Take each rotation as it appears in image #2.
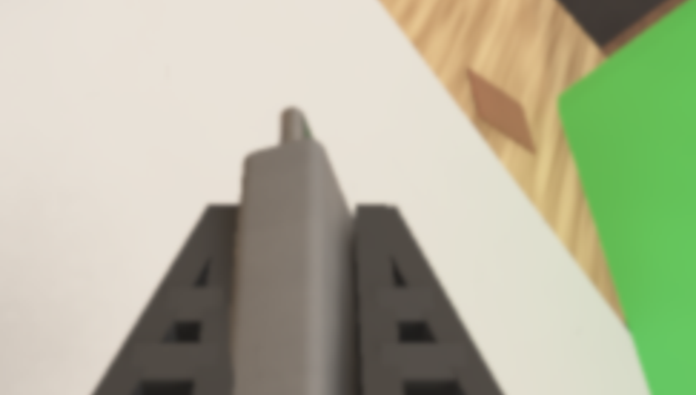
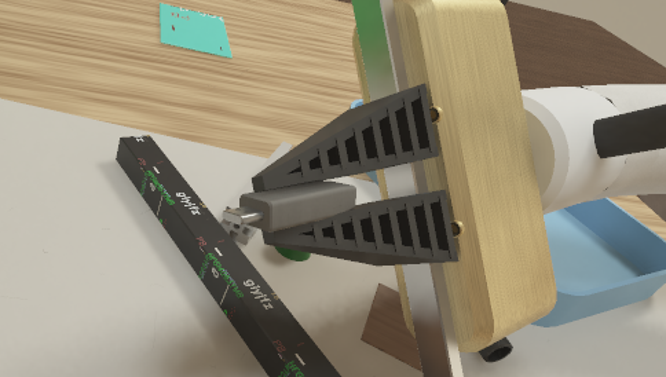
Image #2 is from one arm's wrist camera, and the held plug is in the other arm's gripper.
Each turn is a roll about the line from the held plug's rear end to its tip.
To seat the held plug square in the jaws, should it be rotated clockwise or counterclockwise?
Counterclockwise

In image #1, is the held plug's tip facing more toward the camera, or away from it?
Away

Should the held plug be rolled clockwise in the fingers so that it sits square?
No
